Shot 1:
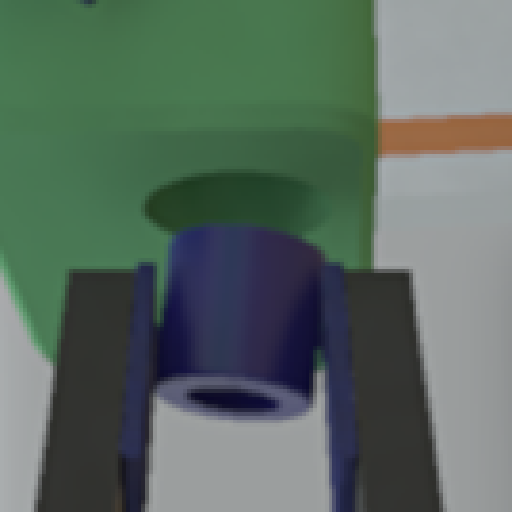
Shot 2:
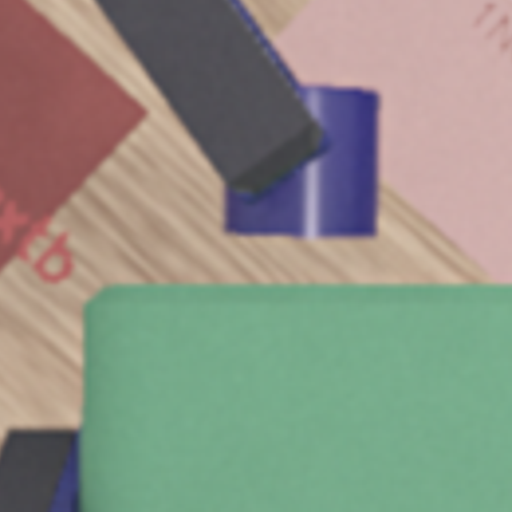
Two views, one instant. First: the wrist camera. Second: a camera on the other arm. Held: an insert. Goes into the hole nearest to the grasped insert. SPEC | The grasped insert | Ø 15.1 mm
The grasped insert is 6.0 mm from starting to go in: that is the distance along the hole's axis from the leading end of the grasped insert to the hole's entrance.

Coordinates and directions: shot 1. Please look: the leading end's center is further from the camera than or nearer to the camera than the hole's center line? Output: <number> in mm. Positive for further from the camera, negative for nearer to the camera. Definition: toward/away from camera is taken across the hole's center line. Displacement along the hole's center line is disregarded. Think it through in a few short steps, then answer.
Shot 1: leading end at [248, 253], hole at [238, 209]
Shot 2: leading end at [300, 235], hole at [337, 296]
Let g be the gap along the axis, d the offset away from shot 1's camera, and s the offset to the right in shot 1
s ≈ 1.0 mm
In shot 1 it looks 4.1 mm out along the axis: 0.92 g + 0.39 d = 4.1
In shot 2 it looks -3.5 mm across the axis (right is positive): 0.99 d + 0.13 s = -3.5
Solving: g = 6.0 mm, d = -3.7 mm
So: -3.7
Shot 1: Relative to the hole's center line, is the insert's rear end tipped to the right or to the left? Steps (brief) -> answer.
Leading end at [248, 253]
10 mm back along its center line: [237, 356]
If it were straight, that would be at [248, 356]
The difference has a component of 10.8 px to the left
At about 10.86 px/mm, that's 10.8 / 10.86 = 1.0 mm
Its rear end leans asin(1.0 / 10) = 6° that way, so its leading end points to the right
So: left
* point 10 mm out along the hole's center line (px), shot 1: [237, 307]
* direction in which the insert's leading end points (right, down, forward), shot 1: [0.10, -0.91, 0.39]
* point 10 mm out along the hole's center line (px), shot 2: [337, 192]
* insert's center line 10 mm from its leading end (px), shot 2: [302, 131]
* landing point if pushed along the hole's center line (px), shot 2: [300, 297]
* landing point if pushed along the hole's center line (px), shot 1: [248, 194]
